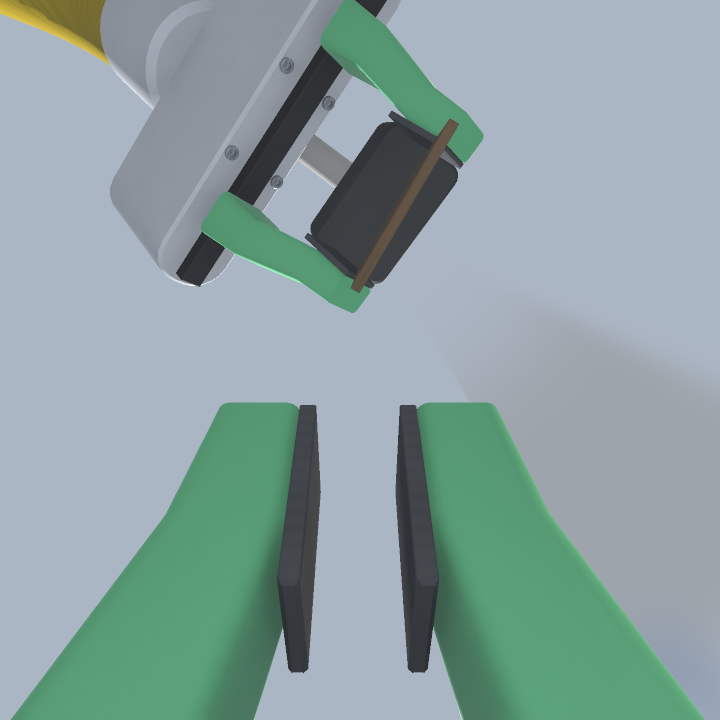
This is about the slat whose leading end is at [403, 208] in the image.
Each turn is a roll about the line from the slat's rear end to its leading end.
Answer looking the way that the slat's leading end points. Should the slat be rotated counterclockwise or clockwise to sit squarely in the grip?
Counterclockwise
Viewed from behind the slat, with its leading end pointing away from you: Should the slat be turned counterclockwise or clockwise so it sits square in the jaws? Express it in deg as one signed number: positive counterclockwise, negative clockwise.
6
